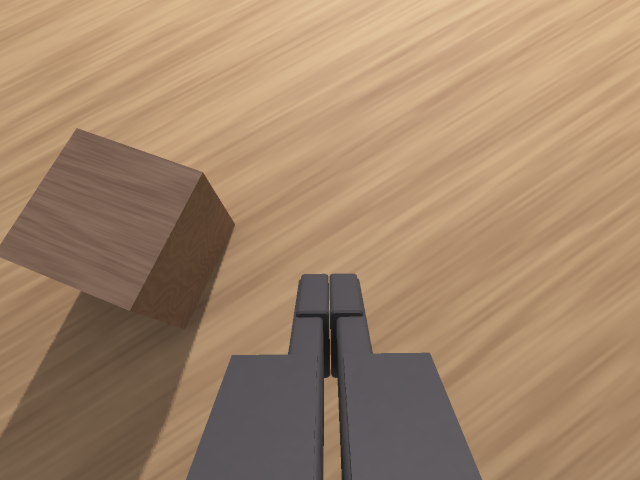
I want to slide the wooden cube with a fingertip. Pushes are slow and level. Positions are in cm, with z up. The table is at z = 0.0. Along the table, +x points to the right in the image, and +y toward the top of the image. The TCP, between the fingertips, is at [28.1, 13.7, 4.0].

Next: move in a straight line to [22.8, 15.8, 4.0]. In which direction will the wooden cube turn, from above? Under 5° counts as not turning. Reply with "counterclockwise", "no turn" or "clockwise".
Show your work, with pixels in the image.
The push goes from [329, 302] to [159, 237].
In the image, it goes mostly left.
The center of mass is at [135, 236]. Projected to the push's height, it's at [112, 220].
The push's line passes through the center of mass.
Pushing left, through the center of mass, slides it with almost no turn.
Answer: no turn
